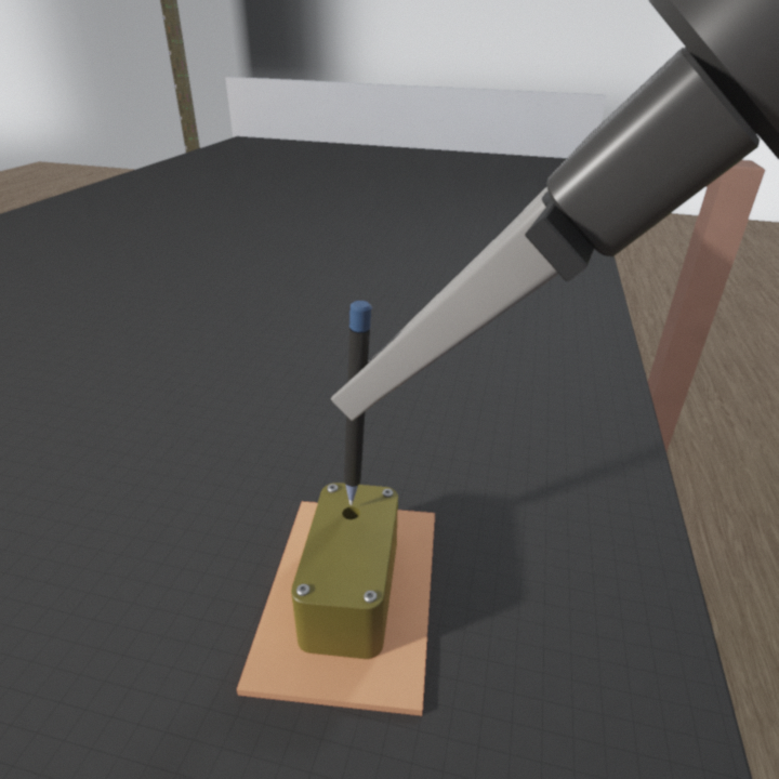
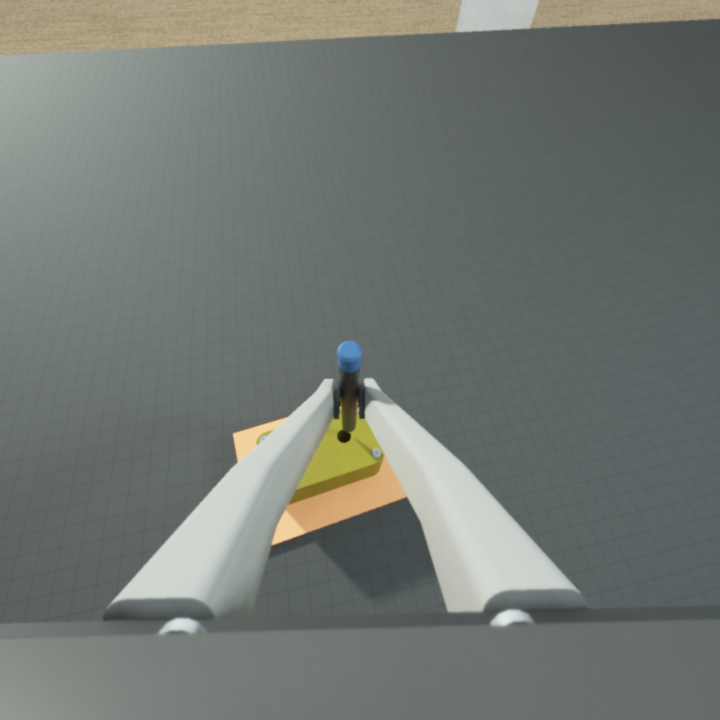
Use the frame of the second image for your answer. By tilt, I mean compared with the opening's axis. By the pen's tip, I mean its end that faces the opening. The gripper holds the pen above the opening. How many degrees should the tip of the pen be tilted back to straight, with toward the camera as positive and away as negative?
+4°

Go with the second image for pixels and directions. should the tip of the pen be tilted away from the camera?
no

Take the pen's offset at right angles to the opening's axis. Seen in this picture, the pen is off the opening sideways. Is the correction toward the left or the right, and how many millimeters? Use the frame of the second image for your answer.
Toward the left, 3.0 mm

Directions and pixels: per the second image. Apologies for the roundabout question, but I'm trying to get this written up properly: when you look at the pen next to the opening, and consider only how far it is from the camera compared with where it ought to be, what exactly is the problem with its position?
It's too far from the camera

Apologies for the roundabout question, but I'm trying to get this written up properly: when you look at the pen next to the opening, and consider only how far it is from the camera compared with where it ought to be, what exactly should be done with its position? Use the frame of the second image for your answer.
Move it closer to the camera

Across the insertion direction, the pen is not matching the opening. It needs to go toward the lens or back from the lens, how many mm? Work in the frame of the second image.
Toward the lens, 1.3 mm.
